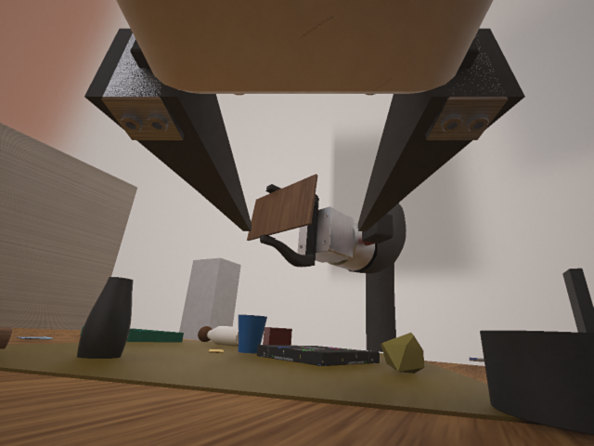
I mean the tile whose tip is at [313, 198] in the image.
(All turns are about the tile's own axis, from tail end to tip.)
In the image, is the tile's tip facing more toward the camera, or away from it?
Toward

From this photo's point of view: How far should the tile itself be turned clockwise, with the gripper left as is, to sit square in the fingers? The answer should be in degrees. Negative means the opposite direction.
-5

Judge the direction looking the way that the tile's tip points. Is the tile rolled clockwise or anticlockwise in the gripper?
Anticlockwise

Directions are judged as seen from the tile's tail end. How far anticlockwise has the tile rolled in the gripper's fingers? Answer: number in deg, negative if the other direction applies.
+5
